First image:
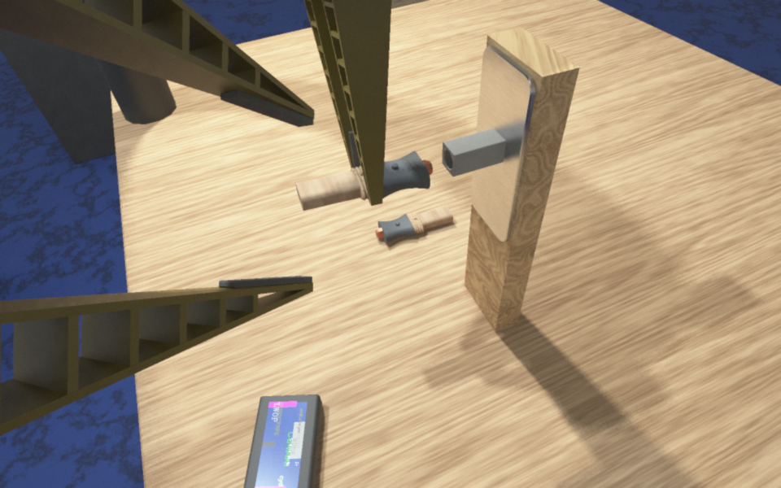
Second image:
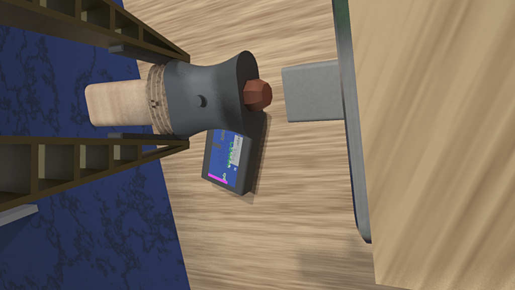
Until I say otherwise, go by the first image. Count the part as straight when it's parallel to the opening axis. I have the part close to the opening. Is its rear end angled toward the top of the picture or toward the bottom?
Top
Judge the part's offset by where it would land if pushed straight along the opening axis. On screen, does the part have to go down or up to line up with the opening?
Up
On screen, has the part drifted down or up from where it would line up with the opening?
Down
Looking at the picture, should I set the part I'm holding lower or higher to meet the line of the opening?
higher
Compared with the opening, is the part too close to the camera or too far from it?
Too far
